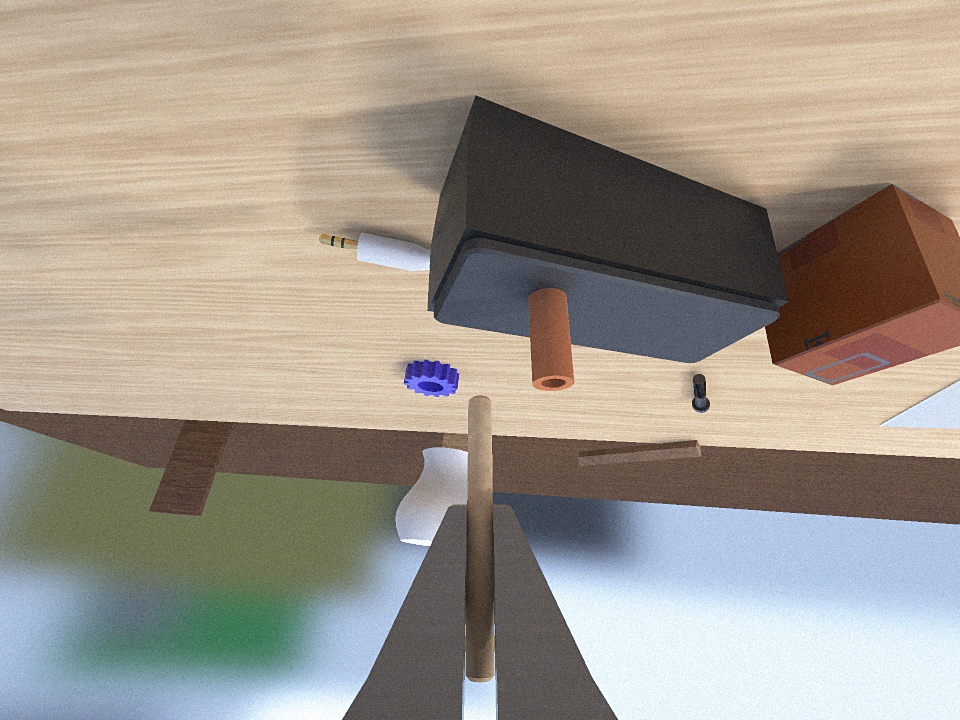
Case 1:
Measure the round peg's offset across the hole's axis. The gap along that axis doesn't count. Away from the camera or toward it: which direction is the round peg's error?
Away from the camera.

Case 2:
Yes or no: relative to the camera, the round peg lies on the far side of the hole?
Yes

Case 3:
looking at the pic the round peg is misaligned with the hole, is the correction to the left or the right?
to the right

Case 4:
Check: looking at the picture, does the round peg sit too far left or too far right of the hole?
Too far left

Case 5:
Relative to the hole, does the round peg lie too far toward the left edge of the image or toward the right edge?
It lies too far toward the left edge.
